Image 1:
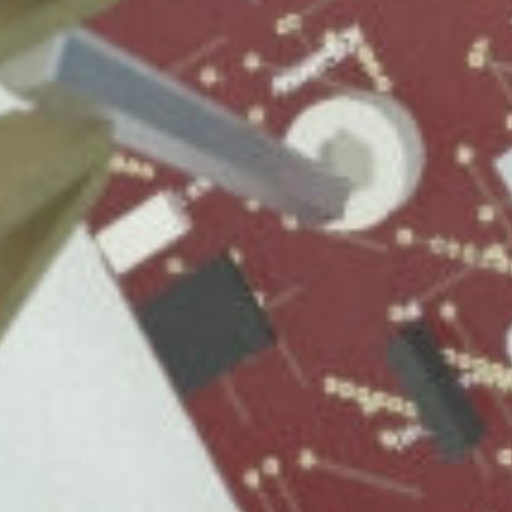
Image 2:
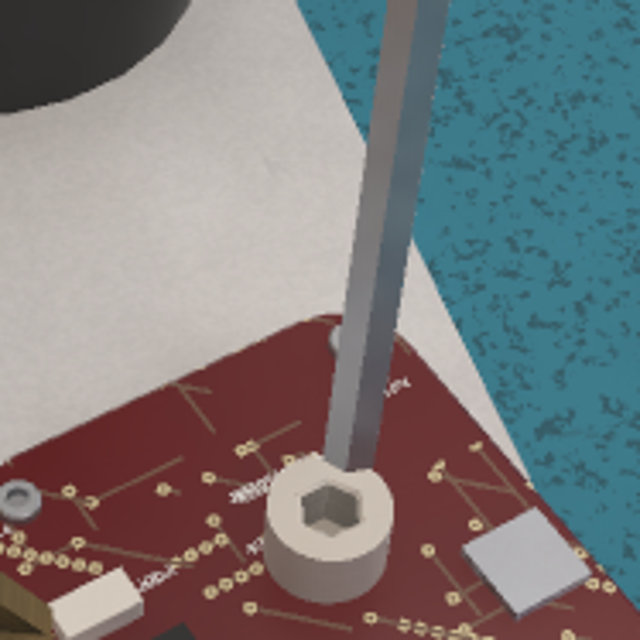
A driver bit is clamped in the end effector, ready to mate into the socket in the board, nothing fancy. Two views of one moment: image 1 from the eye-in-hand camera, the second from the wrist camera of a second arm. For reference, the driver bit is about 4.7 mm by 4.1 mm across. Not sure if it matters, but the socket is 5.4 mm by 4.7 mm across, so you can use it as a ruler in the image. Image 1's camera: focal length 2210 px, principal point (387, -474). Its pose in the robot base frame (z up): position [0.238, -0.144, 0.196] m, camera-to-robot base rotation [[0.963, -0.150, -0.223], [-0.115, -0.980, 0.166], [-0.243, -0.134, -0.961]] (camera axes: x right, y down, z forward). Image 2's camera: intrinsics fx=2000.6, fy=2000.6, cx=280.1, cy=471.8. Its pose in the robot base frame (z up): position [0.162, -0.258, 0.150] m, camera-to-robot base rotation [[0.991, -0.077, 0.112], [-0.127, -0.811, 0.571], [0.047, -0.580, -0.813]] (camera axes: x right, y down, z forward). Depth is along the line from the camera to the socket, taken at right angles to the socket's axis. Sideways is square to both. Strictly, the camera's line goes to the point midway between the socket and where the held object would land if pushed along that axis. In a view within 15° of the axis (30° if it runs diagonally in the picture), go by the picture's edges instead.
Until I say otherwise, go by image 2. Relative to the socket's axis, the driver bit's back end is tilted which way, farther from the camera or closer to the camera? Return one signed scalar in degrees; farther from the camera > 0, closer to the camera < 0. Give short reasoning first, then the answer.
If it were straight, the driver bit would be seen about 36° from end-on
It's seen about 51° from end-on
Its back end leans 51 - 36 = 15° farther from the camera, so its leading end points closer to the camera
=> 15
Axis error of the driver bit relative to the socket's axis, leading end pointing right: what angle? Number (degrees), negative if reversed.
-1
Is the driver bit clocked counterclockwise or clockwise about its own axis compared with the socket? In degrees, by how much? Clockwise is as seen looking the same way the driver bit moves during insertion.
13° clockwise
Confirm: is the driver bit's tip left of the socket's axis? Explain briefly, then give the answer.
Leading end at (349, 457), socket at (330, 507)
Gap along the axis ≈ 9.0 mm
Pushed straight in, it lands at (340, 520)
Its miss has a component of 12.2 px right
Scale that way ≈ 11.97 px/mm
Offset = 12.2 / 11.97 = 1.0 mm
=> No
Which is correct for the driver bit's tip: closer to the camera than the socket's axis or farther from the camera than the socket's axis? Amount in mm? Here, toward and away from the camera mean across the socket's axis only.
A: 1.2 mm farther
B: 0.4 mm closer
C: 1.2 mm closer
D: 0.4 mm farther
C
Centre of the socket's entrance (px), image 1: (342, 164)
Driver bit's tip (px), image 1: (323, 198)
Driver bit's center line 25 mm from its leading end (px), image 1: (247, 160)
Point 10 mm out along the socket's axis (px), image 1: (309, 182)
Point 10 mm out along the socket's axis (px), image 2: (338, 436)
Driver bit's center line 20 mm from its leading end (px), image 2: (381, 247)
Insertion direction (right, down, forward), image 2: [-0.05, 0.58, 0.81]
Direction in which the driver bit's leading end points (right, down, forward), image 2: [-0.10, 0.76, 0.64]
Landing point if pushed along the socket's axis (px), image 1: (352, 181)
